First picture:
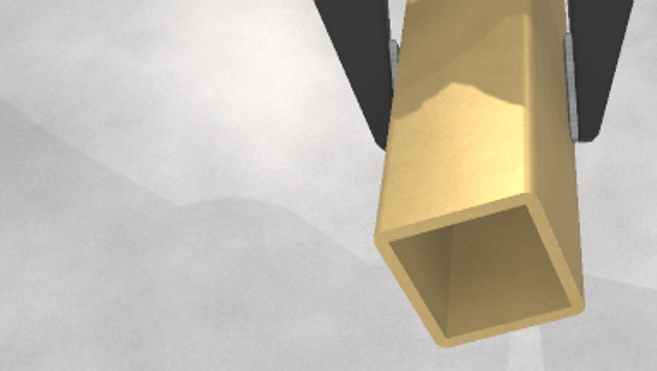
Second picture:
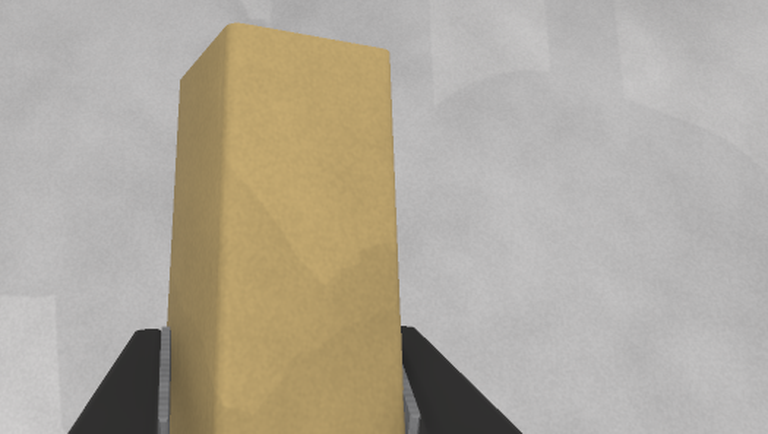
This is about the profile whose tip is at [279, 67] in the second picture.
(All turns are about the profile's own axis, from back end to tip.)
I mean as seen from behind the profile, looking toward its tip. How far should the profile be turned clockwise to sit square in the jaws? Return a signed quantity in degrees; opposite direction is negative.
-17.4

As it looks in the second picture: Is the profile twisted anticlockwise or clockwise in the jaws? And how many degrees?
17.4 degrees clockwise

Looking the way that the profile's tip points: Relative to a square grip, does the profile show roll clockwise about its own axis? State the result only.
Yes

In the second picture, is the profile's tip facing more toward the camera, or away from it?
Away

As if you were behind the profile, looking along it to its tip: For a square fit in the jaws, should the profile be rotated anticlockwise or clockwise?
Anticlockwise
